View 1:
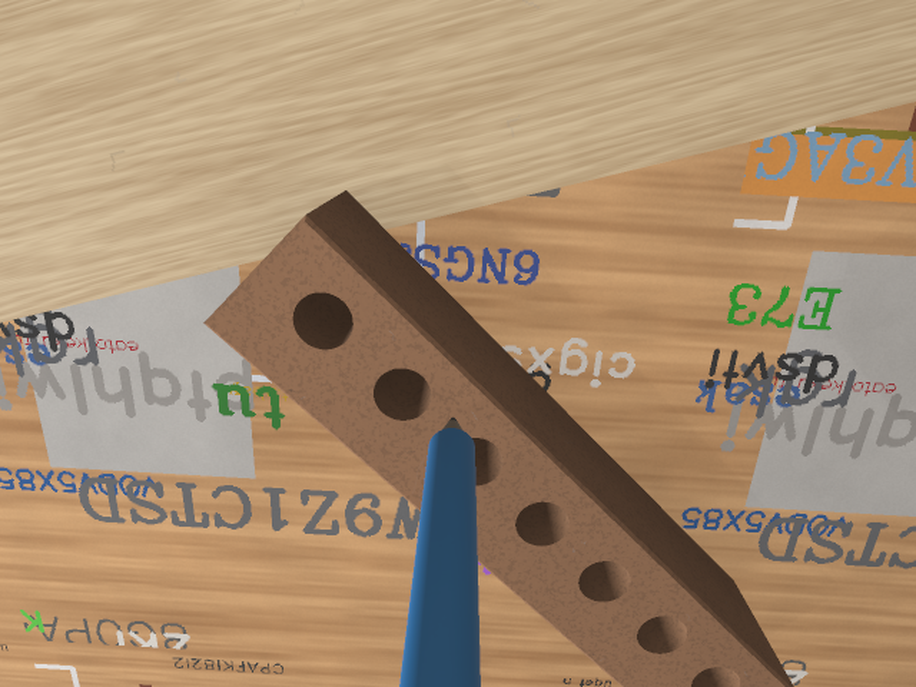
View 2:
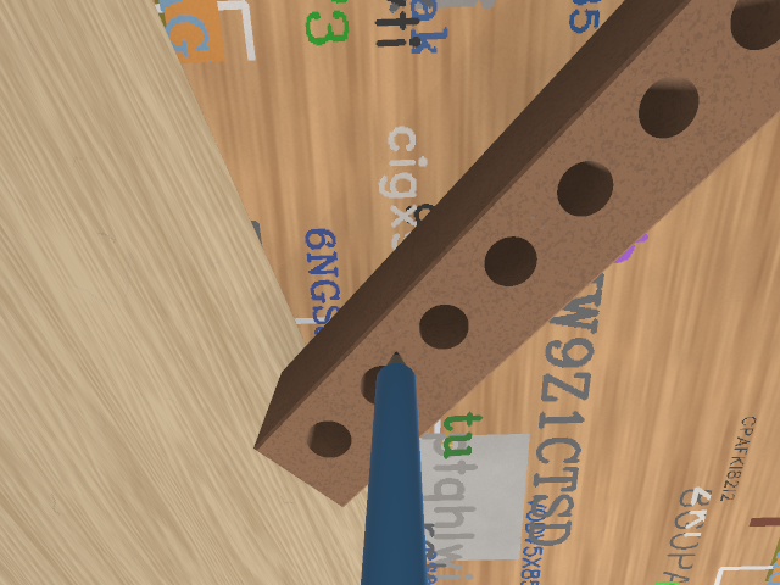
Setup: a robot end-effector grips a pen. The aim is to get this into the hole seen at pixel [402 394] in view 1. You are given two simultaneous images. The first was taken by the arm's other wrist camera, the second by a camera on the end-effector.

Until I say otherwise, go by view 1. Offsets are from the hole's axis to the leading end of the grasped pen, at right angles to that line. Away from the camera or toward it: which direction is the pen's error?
Away from the camera.
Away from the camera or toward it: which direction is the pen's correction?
Toward the camera.
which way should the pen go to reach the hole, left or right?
left
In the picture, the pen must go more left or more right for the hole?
More left
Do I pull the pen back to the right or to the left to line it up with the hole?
left
